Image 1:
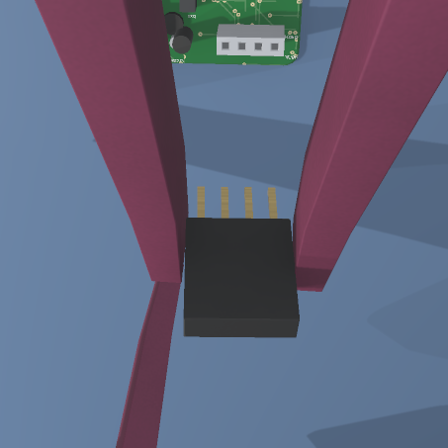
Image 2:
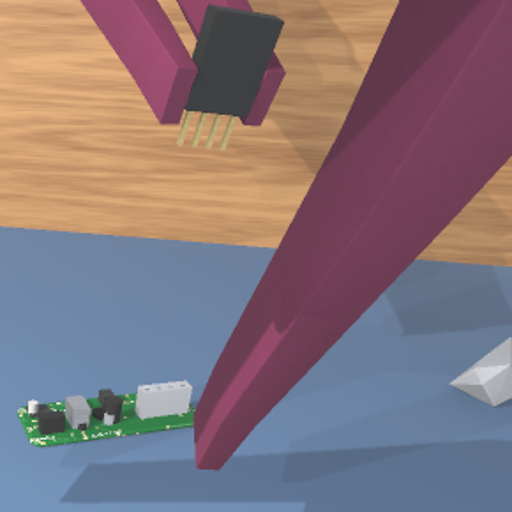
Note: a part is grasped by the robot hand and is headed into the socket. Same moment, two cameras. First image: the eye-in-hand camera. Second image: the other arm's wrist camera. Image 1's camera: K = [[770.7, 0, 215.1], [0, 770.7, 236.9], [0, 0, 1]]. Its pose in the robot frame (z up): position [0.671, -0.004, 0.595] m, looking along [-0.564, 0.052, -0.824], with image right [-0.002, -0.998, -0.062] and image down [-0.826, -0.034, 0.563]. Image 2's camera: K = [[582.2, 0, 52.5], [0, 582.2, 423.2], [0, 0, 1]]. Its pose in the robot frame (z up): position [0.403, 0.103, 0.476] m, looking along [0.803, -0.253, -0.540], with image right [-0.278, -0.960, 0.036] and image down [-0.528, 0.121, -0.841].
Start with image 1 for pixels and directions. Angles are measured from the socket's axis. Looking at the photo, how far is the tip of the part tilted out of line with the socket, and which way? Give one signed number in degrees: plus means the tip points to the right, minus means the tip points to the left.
-4°
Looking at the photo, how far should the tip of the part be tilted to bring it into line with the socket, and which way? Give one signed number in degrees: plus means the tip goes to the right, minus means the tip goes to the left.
4°
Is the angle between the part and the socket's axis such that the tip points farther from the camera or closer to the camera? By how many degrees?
closer, 15°
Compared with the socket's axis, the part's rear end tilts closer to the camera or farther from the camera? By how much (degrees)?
farther, 15°
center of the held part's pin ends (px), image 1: (236, 189)
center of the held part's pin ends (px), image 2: (200, 147)
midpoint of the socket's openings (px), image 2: (165, 386)
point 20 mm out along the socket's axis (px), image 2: (172, 340)
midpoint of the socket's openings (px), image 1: (250, 46)
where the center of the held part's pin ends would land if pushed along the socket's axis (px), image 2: (162, 386)
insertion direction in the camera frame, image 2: [-0.04, 0.84, 0.54]
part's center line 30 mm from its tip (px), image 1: (240, 301)
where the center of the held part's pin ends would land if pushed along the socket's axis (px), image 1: (247, 45)
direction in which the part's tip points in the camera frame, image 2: [-0.17, 0.68, 0.71]
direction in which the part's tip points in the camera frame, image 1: [-0.01, -0.76, 0.65]
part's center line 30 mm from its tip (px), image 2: (237, 38)
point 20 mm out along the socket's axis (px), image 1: (248, 71)
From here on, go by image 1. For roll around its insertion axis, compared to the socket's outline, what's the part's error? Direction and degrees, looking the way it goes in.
Clockwise 2°
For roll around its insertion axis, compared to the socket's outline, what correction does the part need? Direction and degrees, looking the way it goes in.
Counterclockwise 2°
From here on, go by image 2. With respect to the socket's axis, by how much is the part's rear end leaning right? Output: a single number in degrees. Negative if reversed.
11
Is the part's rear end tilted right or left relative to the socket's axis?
right
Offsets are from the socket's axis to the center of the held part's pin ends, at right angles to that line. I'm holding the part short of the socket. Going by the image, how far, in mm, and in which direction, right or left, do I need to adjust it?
1.0 mm, right
